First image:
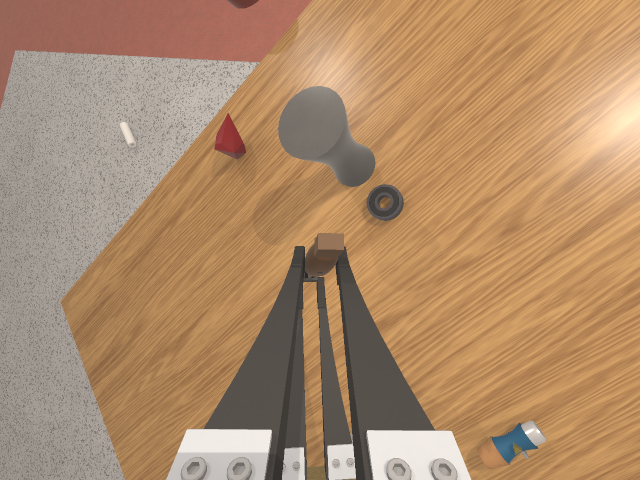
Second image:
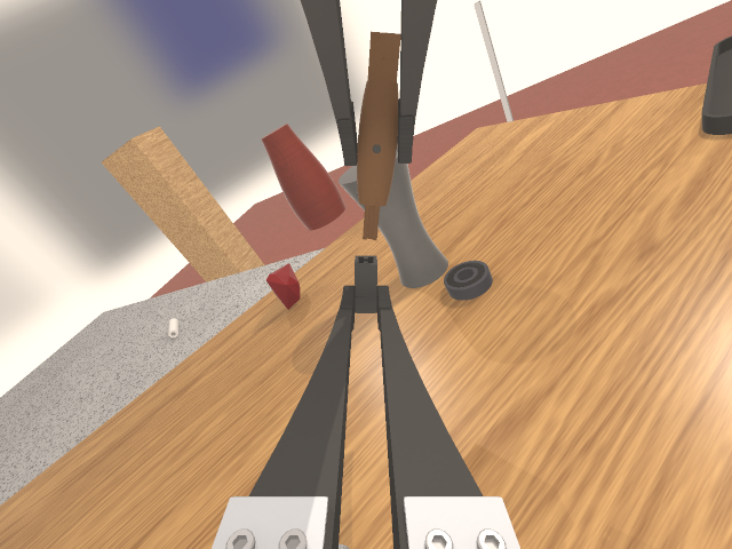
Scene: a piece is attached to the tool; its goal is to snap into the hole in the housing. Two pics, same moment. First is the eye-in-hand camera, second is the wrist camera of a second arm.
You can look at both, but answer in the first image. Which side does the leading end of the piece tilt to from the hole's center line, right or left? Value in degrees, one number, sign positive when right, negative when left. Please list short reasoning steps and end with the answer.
Leading end at [313, 272]
50 mm back along its center line: [324, 253]
If it were straight, that would be at [316, 264]
The difference has a component of 7.7 px right
At about 2.28 px/mm, that's 7.7 / 2.28 = 3.4 mm
Its rear end leans asin(3.4 / 50) = 4° that way, so its leading end points left
Final answer: -4
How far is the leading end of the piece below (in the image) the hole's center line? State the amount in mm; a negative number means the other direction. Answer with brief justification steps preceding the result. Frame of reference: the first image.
Leading end at [313, 272], hole at [309, 272]
Gap along the axis ≈ 10.1 mm
Pushed straight in, it lands at [312, 273]
Its miss has a component of 1.2 px down in the image
Scale that way ≈ 1.6 px/mm
Offset = 1.2 / 1.6 = 0.7 mm
Final answer: +0.7
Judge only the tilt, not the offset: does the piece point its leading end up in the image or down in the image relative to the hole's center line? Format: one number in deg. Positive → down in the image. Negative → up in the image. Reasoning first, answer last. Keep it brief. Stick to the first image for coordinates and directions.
Leading end at [313, 272]
50 mm back along its center line: [324, 253]
If it were straight, that would be at [316, 264]
The difference has a component of 10.7 px up in the image
At about 2.27 px/mm, that's 10.7 / 2.27 = 4.7 mm
Its rear end leans asin(4.7 / 50) = 5° that way, so its leading end points down in the image
Final answer: +5
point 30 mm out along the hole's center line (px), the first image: [311, 268]
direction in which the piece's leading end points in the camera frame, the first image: [-0.12, 0.27, 0.96]
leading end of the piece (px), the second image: [369, 238]
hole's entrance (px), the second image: [365, 259]
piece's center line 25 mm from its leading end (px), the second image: [374, 174]
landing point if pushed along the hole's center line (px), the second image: [369, 260]
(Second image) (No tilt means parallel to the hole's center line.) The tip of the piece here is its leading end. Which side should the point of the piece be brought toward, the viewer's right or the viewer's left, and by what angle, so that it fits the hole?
The viewer's right, 4°
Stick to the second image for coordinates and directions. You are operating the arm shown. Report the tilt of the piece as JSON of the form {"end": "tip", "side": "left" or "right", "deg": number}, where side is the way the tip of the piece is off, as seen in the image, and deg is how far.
{"end": "tip", "side": "left", "deg": 4}
